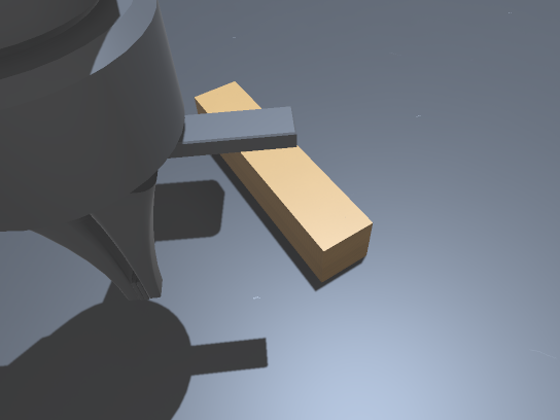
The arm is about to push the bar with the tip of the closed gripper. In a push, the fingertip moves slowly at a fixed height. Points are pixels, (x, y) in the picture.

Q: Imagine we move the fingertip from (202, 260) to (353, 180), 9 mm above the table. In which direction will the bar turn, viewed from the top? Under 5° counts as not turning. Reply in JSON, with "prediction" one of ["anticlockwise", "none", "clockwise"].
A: {"prediction": "anticlockwise"}

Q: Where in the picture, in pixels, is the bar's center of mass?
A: (273, 169)

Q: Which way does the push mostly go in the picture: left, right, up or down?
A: right
